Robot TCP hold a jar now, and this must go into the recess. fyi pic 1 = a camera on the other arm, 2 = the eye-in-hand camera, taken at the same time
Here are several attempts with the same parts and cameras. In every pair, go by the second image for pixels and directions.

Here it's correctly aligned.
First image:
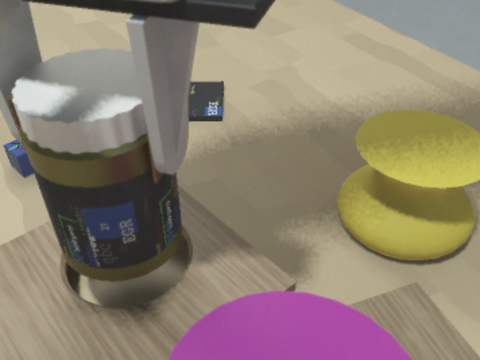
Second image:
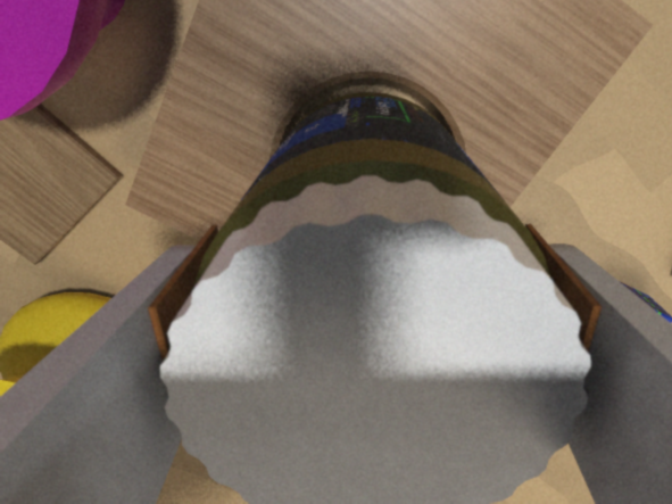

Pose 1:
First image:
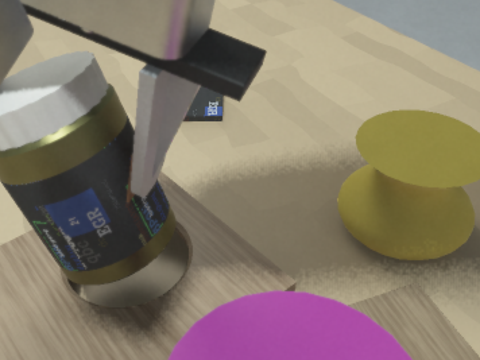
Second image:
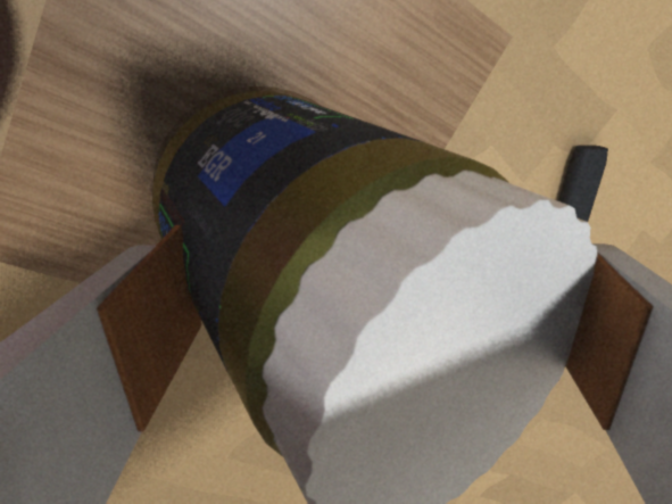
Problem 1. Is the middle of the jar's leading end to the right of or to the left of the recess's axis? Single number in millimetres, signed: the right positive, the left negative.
-1.4
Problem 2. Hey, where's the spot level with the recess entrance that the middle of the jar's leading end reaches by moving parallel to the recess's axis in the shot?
x=259, y=179
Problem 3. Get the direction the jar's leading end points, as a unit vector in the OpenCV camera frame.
[-0.55, -0.39, 0.74]
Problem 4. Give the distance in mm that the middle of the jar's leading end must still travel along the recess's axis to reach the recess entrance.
12.9 mm

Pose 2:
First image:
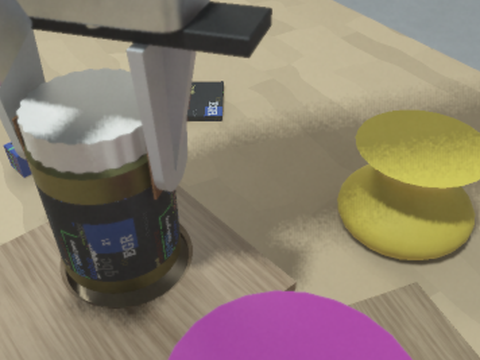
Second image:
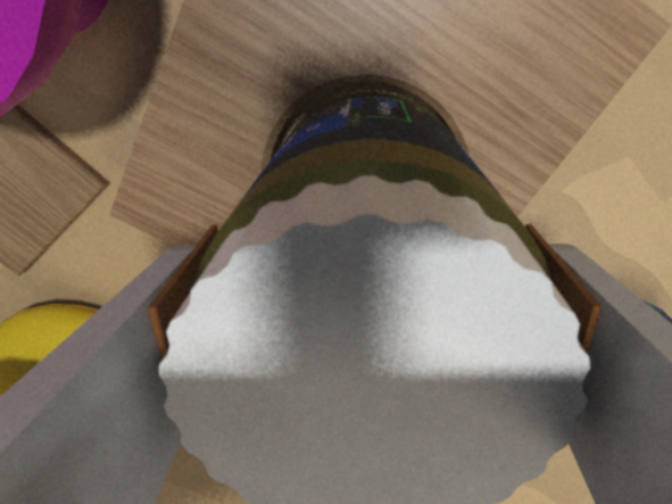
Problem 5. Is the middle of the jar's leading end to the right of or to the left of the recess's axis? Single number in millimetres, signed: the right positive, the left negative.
1.4
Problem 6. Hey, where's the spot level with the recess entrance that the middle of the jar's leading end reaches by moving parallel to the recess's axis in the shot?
x=370, y=185
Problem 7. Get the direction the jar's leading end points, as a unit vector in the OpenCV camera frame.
[0.01, -0.43, 0.90]
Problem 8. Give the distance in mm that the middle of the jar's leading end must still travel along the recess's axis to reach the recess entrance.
2.9 mm

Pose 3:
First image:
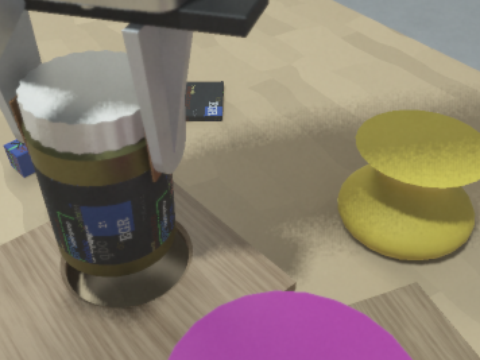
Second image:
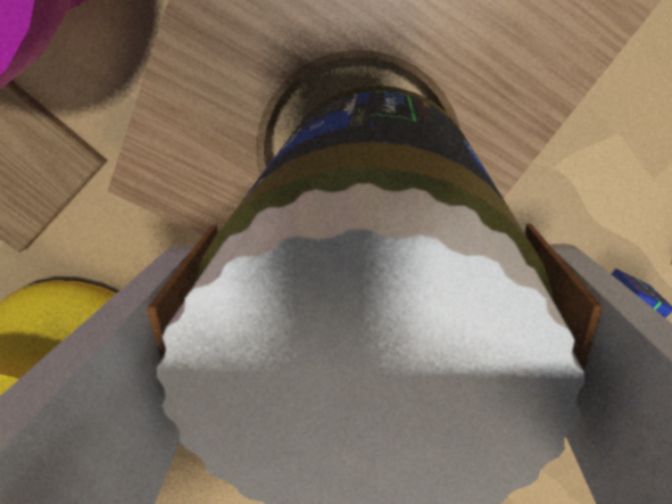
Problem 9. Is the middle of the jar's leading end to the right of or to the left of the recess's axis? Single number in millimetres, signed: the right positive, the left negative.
5.2
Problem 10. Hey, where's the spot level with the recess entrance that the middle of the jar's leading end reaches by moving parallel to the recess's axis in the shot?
x=376, y=173
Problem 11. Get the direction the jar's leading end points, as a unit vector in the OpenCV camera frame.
[0.05, -0.47, 0.88]
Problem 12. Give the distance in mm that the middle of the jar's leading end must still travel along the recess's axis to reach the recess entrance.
8.4 mm
